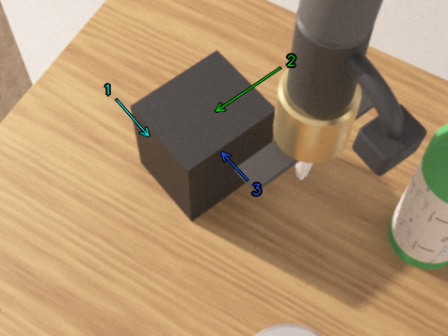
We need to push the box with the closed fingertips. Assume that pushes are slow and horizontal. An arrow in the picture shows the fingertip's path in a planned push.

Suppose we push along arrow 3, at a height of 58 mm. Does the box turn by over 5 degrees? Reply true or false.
false
